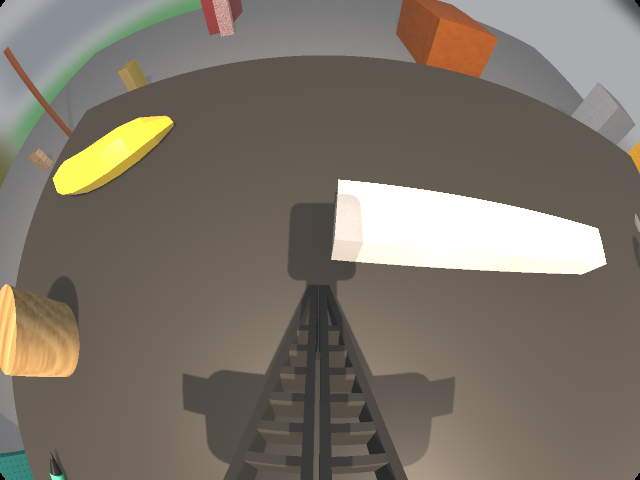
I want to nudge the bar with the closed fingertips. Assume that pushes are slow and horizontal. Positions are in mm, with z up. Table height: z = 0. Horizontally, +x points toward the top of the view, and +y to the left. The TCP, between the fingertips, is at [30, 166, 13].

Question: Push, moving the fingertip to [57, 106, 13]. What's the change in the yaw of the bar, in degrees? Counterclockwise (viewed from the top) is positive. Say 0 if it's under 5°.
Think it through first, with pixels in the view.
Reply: The push goes from [318, 288] to [440, 231].
In the view, it goes mostly right.
The center of mass is at [511, 240].
The push's line passes above the center of mass.
Pushing right, above the center of mass, turns it clockwise.
Answer: -9

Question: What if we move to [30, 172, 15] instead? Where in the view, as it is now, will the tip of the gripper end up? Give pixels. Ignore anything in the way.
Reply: [304, 287]

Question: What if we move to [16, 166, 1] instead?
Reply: [318, 323]

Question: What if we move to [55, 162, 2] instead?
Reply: [327, 241]

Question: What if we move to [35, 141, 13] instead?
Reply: [377, 276]

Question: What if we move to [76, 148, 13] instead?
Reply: [355, 195]
